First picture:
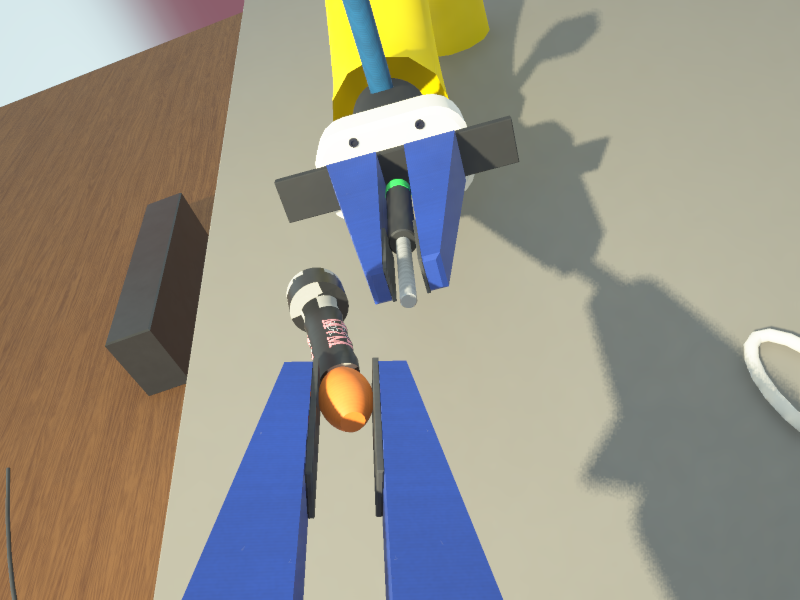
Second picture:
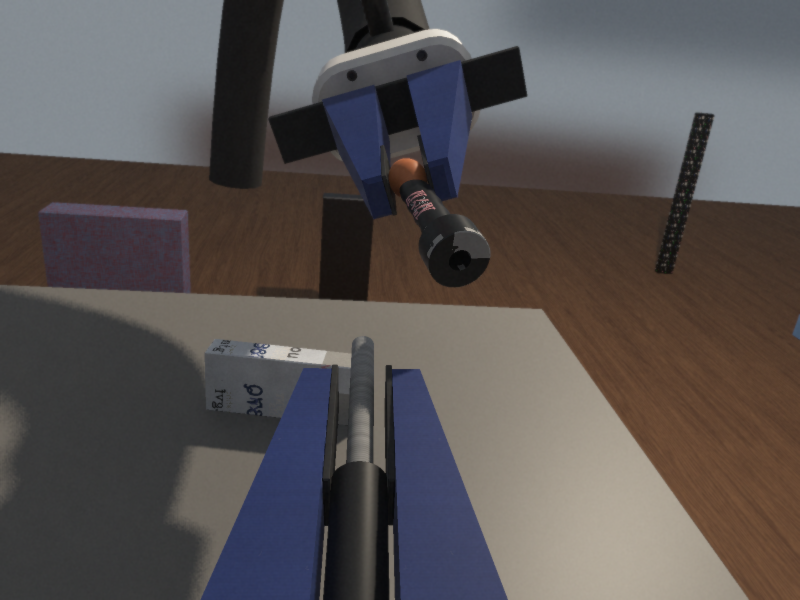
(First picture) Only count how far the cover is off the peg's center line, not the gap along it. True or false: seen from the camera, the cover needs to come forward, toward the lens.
False
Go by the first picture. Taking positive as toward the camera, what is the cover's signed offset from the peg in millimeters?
+9.7 mm
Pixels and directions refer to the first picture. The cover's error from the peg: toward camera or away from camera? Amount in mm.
Toward camera, 9.7 mm.
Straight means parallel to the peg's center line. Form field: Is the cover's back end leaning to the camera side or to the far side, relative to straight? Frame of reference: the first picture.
The back end leans 3° to the camera side.
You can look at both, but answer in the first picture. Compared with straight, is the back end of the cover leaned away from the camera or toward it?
Toward the camera
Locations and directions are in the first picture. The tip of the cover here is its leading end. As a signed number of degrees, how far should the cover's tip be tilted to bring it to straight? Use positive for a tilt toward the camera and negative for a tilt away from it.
+3°
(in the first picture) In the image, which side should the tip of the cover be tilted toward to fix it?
Right
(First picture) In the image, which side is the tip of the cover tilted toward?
Left
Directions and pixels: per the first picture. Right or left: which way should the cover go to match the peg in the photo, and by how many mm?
Right, 29.7 mm
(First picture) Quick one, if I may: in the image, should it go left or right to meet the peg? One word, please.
right
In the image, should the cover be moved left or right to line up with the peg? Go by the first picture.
Right
